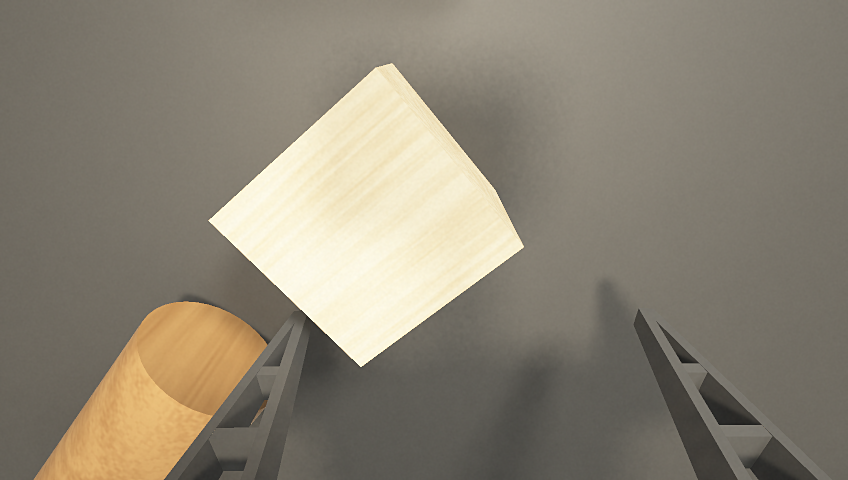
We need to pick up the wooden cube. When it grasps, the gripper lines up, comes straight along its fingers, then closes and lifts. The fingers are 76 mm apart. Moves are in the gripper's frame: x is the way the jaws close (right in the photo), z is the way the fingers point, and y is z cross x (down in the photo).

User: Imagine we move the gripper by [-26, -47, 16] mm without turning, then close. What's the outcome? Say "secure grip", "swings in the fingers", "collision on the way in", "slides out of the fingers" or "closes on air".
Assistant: slides out of the fingers

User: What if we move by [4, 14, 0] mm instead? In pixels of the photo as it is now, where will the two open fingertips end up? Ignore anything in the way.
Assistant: [333, 358] and [638, 356]
